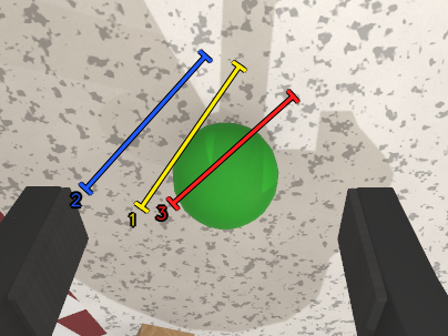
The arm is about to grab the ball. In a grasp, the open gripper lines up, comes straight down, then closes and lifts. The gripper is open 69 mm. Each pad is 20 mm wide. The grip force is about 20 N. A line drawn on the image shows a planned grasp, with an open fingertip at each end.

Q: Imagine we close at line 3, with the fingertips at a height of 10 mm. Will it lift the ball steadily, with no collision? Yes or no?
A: Yes
